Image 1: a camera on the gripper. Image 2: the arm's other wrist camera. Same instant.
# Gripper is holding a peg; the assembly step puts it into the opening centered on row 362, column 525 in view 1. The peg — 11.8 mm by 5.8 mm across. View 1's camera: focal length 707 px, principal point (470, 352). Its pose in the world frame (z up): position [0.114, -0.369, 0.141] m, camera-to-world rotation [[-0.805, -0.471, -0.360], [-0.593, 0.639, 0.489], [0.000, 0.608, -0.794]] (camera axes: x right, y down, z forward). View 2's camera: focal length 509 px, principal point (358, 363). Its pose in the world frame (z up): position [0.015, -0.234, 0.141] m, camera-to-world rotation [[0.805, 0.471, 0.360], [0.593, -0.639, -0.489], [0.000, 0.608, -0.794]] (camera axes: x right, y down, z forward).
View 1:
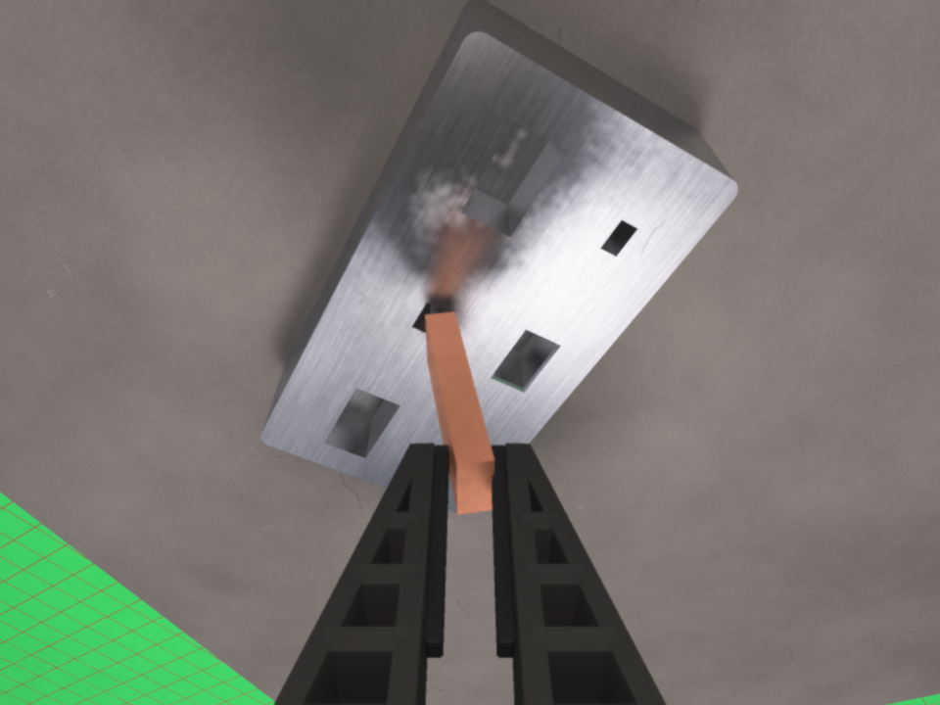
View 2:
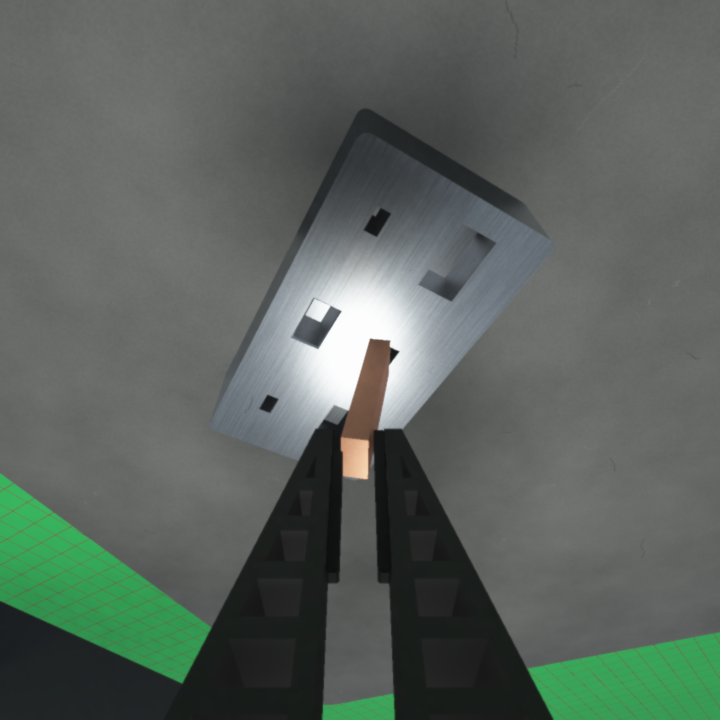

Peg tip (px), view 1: (440, 337)
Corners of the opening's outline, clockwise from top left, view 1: (526, 332), (557, 346), (523, 390), (493, 377)
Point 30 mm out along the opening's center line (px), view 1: (535, 467)
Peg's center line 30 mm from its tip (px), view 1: (465, 446)
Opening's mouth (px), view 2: (316, 324)
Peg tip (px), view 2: (379, 356)
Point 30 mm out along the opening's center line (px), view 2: (307, 397)
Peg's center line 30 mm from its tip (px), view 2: (361, 430)
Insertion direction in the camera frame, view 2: [0.00, -0.61, 0.79]
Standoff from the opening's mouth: 3.1 mm
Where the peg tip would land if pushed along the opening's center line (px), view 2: (379, 350)
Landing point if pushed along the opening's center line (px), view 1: (441, 328)

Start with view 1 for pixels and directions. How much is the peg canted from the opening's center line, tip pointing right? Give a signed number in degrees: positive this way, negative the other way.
-10

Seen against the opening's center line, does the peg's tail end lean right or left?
Right

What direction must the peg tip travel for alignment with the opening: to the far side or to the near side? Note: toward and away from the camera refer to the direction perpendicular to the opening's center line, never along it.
Far side

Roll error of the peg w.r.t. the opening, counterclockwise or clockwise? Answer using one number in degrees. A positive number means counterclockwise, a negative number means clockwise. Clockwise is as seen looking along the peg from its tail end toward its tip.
29

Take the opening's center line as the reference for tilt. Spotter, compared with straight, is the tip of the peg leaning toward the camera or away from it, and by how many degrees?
Toward the camera, 2°

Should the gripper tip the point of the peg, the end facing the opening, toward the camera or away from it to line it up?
Away from it

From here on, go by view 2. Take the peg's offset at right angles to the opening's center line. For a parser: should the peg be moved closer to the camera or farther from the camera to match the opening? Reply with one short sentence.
It should be moved closer to the camera.

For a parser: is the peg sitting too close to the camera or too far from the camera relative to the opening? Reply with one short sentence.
It is too far from the camera.
